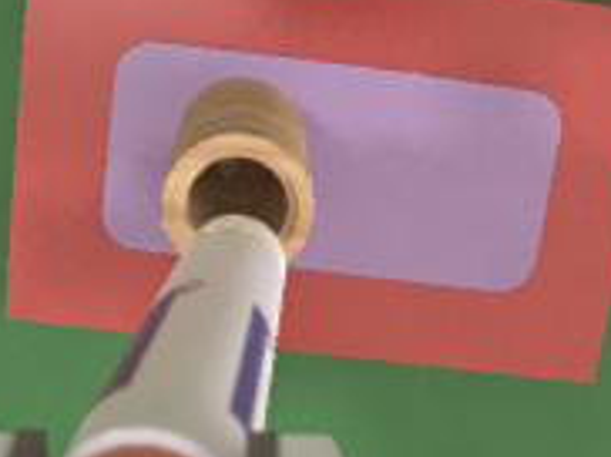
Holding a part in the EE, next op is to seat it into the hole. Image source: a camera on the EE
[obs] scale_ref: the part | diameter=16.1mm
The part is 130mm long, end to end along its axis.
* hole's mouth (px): (236, 208)
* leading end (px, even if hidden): (235, 264)
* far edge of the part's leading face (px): (232, 307)
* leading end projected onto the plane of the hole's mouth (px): (237, 232)
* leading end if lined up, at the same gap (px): (234, 239)
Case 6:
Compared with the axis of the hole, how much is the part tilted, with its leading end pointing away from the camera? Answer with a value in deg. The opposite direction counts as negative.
+8
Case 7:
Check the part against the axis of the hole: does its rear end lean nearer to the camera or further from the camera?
nearer
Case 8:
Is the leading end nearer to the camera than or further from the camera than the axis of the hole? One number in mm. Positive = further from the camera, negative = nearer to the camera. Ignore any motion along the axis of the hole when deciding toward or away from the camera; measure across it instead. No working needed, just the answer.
+4.2
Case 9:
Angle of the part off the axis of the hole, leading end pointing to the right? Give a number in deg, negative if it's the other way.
+3
